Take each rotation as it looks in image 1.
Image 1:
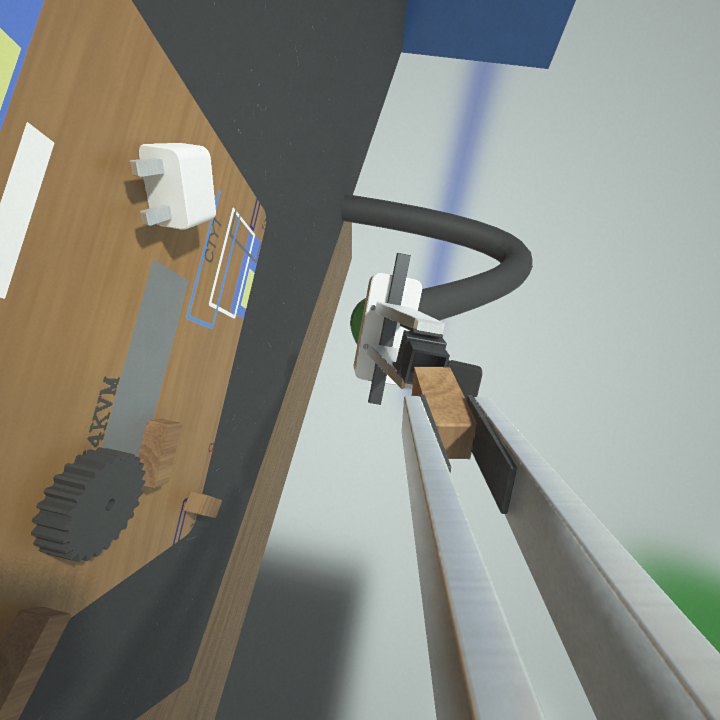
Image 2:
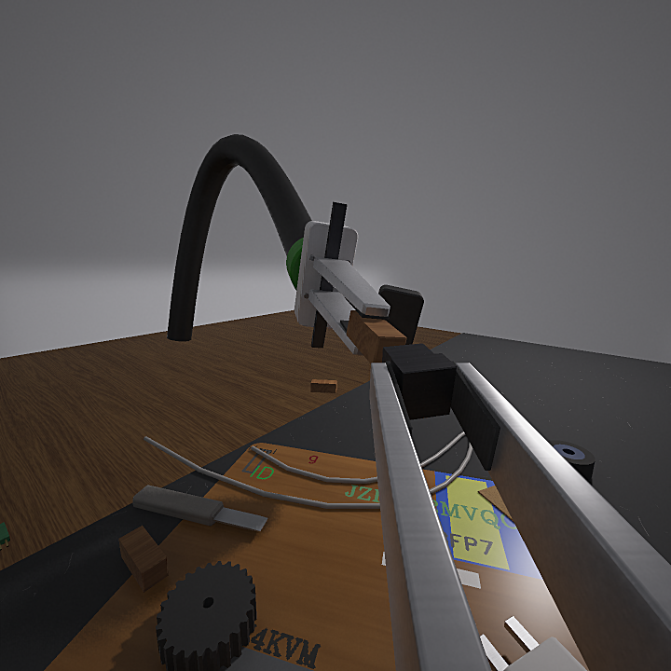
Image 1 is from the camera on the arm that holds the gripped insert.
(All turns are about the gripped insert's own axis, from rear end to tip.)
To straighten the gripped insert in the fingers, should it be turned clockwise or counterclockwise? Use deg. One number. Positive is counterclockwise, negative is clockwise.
0
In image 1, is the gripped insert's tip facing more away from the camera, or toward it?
away
